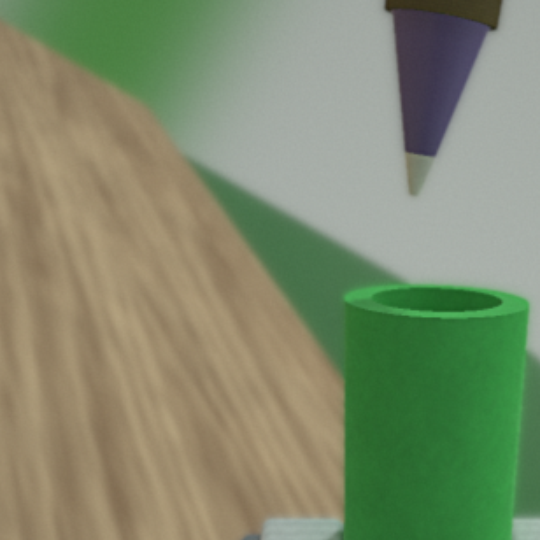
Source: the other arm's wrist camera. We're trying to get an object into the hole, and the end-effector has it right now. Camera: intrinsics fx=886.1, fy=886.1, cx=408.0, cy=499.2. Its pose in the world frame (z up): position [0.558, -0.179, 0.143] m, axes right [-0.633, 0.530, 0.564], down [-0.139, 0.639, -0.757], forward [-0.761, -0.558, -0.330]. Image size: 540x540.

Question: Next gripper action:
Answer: Tilt the object's back end 7 degrees left, pivoting on its leading end. Shift the object 2.0 mm right and 3.7 mm towards the camera. Then push it straight in.

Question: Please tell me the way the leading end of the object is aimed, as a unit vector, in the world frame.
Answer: [-0.32, 0.29, -0.90]

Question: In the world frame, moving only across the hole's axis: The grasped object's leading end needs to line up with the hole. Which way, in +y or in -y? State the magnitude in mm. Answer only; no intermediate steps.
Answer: +y, 3.9 mm

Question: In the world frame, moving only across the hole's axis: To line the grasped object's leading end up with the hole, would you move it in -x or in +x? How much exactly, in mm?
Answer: +x, 1.2 mm

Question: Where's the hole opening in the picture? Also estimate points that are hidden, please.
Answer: (436, 299)

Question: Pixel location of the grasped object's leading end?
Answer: (413, 196)

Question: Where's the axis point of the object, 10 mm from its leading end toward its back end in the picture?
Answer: (435, 53)

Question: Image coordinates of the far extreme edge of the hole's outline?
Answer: (436, 287)

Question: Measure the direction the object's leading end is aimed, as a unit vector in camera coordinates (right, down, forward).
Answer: [-0.16, 0.91, 0.38]

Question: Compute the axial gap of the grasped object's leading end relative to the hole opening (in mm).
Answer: 7.1 mm

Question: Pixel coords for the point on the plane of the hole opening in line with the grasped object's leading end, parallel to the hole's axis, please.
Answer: (410, 289)
